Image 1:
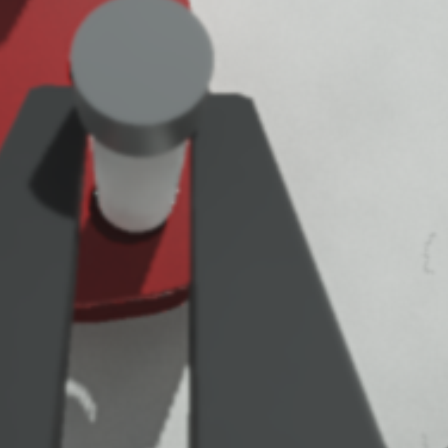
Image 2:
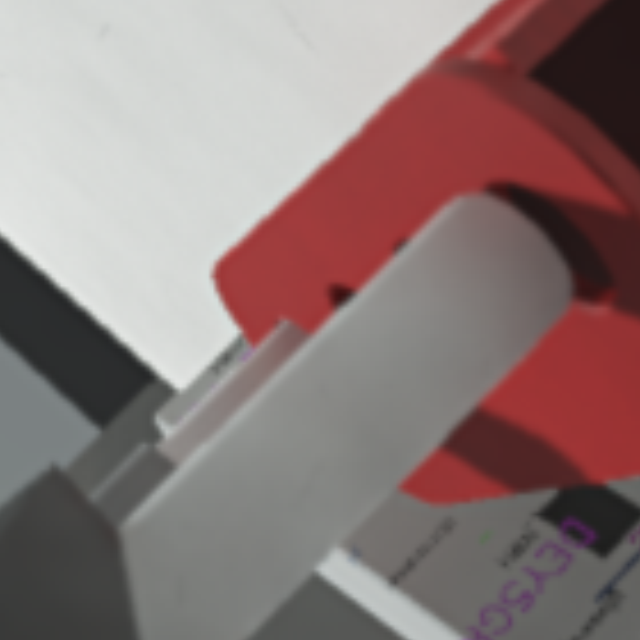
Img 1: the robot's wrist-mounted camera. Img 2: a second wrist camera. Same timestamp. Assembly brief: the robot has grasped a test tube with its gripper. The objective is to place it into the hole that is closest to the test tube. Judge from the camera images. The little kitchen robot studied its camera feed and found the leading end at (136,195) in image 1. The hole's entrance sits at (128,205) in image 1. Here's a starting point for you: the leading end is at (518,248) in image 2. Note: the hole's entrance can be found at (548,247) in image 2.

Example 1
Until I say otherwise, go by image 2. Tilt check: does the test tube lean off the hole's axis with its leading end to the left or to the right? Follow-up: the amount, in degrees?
0 deg

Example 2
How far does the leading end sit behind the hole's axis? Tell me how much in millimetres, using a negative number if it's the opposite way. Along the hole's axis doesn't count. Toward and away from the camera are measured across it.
0.9

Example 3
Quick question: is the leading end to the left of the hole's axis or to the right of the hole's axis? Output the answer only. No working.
left

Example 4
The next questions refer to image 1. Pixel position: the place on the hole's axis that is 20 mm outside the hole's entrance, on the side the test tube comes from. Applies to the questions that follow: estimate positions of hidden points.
(128,173)

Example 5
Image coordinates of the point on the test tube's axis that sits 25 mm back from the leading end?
(138,151)

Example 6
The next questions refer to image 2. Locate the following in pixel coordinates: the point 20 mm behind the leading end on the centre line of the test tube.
(338,427)

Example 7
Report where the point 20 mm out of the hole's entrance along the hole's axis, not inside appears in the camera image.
(369,427)

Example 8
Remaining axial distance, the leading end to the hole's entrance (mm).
1.5 mm

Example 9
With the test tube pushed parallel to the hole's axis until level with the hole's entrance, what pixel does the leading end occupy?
(530,235)

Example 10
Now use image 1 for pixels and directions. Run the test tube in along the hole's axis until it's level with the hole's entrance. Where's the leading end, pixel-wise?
(136,198)
